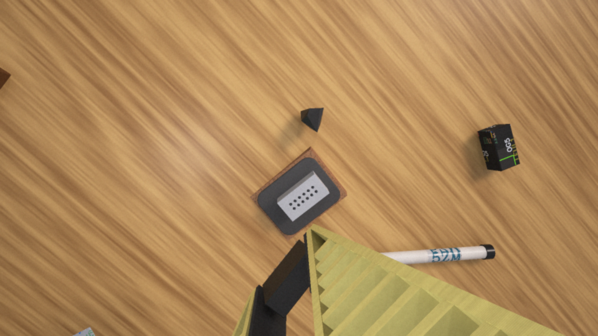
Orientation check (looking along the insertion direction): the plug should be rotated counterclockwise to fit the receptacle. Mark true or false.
False

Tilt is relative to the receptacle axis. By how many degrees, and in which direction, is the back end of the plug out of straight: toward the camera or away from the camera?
11°, toward the camera

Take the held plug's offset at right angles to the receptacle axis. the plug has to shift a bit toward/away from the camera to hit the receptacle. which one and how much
toward, 2 mm

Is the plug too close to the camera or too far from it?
Too far

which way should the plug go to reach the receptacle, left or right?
right

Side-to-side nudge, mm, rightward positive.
12 mm

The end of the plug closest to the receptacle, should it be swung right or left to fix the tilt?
It should be swung right.
